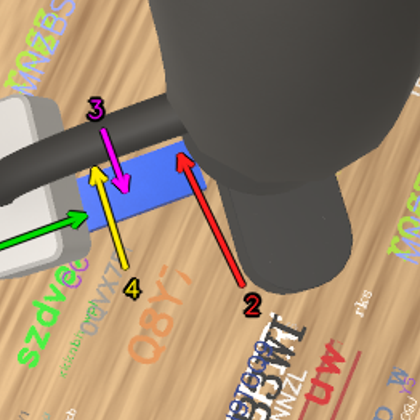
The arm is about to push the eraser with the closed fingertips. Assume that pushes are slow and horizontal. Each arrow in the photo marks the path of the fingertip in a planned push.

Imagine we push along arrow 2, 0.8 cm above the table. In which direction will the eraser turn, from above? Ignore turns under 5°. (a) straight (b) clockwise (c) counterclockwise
c
